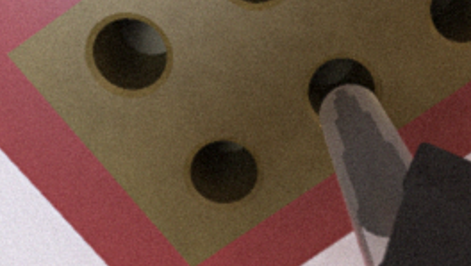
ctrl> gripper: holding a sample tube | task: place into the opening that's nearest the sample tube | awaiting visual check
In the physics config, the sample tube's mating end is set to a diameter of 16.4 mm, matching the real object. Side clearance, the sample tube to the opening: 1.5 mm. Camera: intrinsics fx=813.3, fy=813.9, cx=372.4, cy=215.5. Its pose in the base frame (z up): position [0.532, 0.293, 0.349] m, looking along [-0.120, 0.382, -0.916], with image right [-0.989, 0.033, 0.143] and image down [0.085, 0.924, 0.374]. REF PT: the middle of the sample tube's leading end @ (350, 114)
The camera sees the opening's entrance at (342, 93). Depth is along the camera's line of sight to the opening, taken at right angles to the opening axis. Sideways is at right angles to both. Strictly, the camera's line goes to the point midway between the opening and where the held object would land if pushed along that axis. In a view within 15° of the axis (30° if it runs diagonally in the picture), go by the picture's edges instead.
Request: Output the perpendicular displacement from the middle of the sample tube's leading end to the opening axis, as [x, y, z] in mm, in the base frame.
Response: [-0.1, -1.3, 0.0]
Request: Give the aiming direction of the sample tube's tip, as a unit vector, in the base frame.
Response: [0.00, 0.00, -1.00]
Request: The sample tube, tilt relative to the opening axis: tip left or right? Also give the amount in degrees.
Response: 0°
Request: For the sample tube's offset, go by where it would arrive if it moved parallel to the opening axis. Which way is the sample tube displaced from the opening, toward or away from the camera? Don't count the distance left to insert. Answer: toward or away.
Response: away
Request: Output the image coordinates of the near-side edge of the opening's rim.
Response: (328, 62)
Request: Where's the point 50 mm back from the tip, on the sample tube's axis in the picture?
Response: (378, 177)
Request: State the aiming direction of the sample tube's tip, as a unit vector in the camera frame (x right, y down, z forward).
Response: [-0.14, -0.37, 0.92]
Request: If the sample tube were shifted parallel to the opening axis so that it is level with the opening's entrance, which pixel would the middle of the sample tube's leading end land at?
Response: (342, 97)
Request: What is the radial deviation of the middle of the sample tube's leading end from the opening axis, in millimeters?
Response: 1.3 mm
